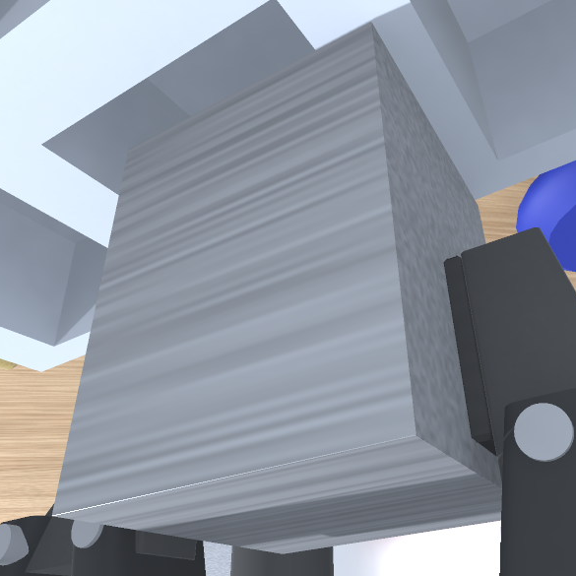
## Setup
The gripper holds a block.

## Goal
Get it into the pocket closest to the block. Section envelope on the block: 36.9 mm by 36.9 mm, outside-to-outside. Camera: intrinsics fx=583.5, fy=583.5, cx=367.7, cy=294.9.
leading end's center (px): (318, 179)
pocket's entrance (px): (249, 170)
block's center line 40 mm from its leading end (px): (325, 448)
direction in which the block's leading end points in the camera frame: [-0.06, -0.85, 0.52]
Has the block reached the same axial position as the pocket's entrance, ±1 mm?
yes
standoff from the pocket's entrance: 0.7 mm
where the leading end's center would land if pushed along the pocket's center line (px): (318, 175)
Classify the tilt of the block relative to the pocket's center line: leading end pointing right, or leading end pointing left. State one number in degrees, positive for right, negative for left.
1
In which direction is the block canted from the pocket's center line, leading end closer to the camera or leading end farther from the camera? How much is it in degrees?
farther, 1°
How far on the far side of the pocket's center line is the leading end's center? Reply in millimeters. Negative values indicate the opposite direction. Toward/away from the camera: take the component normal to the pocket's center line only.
0.9
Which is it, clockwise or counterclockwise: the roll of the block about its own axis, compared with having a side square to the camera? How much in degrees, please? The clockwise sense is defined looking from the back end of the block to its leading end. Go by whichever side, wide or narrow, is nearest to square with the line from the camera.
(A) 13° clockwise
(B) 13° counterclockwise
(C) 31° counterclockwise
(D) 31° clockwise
C
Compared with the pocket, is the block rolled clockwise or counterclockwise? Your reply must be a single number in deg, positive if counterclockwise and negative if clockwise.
-2
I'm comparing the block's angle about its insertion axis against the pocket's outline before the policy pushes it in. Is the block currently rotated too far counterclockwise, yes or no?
No.
